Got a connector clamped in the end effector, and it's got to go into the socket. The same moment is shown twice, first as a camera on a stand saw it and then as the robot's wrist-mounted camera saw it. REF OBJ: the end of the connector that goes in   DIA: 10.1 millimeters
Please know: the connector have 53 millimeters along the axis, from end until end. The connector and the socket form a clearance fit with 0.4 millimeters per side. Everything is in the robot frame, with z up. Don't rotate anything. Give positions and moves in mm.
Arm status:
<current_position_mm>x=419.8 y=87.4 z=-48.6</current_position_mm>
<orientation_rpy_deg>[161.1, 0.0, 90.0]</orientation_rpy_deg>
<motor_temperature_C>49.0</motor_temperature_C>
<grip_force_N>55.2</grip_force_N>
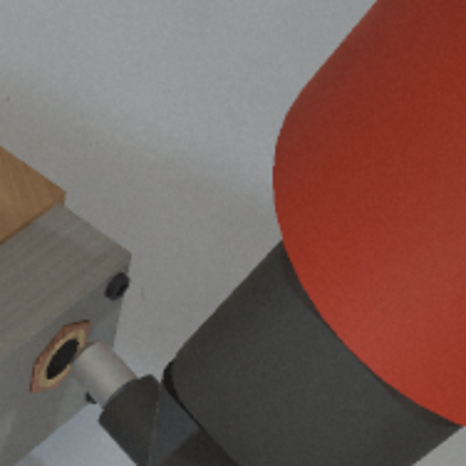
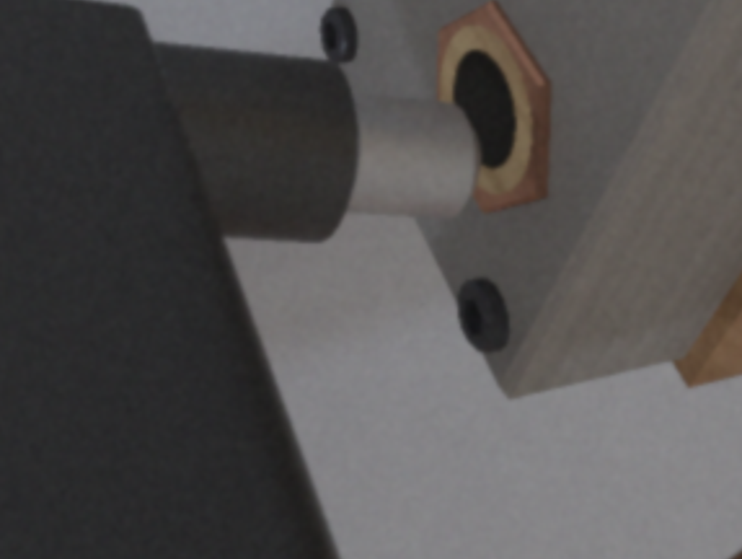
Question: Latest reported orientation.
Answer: [161.1, 0.0, 90.0]
